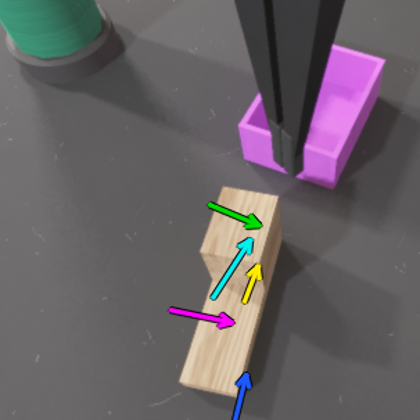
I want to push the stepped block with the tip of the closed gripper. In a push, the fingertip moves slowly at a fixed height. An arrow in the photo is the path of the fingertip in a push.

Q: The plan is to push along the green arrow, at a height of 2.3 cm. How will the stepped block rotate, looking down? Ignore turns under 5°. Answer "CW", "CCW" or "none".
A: CW

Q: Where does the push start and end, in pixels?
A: From (209, 204) to (259, 225)
